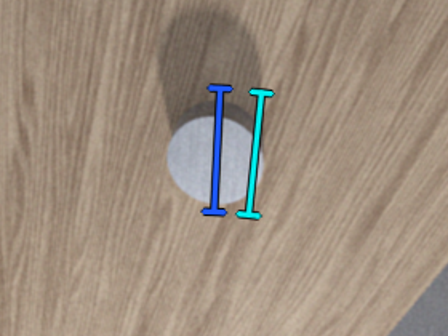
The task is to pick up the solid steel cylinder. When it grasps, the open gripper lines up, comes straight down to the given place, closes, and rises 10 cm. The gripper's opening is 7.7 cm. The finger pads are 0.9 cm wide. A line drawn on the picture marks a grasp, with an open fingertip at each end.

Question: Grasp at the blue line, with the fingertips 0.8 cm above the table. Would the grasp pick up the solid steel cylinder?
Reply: Yes
